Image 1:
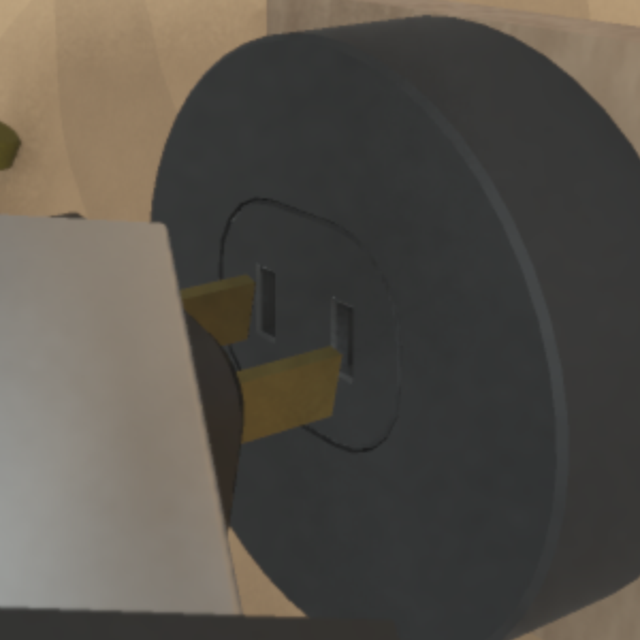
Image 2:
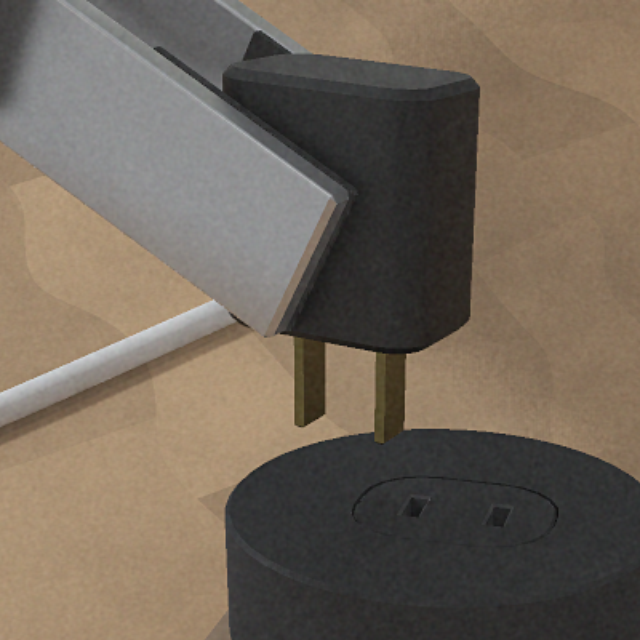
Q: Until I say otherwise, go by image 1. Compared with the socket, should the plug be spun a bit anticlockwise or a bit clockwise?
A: anticlockwise
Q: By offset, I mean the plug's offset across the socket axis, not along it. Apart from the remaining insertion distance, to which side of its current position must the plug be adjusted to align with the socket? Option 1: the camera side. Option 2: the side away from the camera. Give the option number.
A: 2
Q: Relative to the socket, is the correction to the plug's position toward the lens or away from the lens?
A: Away from the lens
